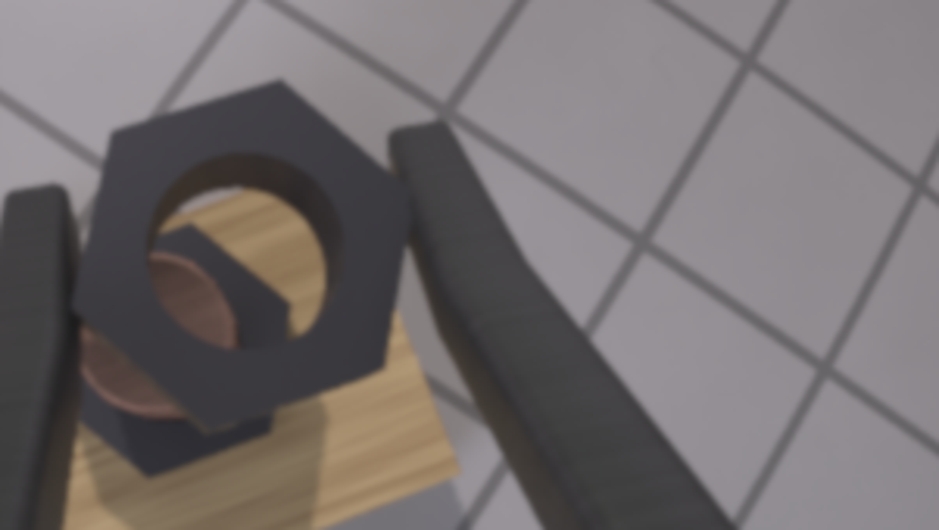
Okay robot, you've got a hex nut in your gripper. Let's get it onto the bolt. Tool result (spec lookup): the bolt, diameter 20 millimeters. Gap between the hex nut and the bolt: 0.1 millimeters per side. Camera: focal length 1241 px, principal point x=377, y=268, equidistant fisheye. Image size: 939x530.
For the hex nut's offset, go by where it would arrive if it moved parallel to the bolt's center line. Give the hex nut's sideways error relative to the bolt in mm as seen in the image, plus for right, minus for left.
+10 mm
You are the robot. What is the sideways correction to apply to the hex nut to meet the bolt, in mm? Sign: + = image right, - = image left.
-10 mm
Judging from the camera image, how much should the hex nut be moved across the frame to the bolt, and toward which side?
10 mm toward the left
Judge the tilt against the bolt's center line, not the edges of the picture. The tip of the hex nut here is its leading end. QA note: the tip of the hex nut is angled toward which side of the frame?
Left
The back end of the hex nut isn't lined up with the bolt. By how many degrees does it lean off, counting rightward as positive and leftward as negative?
+5°
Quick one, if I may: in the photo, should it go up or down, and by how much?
Down, 6 mm
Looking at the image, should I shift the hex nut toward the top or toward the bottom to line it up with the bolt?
Shift it toward the bottom of the image.
